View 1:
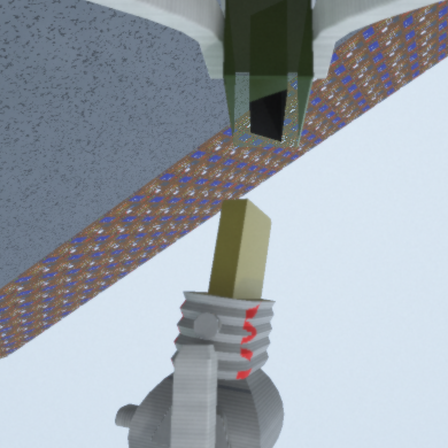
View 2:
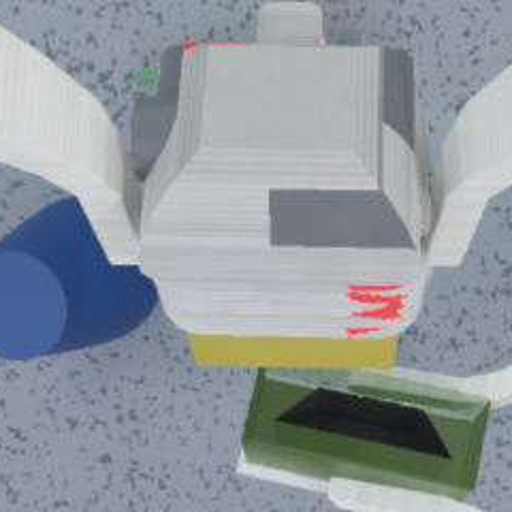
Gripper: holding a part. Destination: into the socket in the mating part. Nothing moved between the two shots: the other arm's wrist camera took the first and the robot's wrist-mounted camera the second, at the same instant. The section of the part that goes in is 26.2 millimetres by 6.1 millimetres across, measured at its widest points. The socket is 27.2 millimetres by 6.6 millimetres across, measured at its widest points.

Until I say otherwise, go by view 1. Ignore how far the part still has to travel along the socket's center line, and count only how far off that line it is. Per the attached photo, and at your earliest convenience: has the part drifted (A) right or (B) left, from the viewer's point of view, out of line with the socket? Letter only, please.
B
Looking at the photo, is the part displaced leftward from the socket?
Yes
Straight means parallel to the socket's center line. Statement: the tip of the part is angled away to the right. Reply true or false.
true
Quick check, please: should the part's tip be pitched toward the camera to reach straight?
No
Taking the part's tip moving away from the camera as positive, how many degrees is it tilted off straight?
-3°
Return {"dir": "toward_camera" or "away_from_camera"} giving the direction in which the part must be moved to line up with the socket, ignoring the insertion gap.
{"dir": "toward_camera"}
